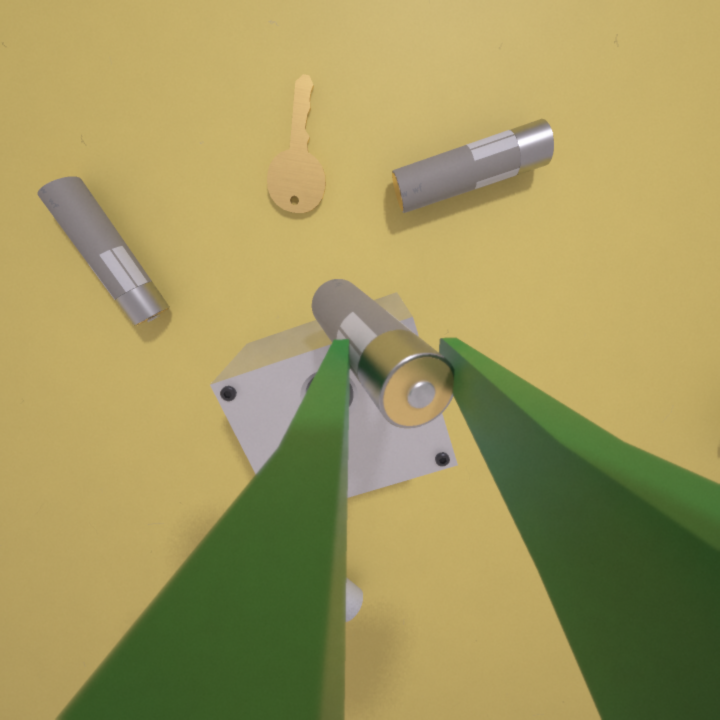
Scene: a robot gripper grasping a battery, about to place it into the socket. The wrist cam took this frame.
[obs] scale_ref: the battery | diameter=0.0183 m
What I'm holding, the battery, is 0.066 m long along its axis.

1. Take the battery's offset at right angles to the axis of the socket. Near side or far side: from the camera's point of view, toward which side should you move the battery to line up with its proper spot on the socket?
Far side

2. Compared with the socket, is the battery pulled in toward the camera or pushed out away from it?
Pulled in

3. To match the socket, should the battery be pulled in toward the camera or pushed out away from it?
Pushed out

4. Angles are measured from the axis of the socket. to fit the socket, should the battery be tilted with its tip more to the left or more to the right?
right

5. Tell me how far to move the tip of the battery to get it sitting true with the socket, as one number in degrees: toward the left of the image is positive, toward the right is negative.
-19°

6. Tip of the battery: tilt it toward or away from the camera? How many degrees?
Away, 3°

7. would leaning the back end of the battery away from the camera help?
no
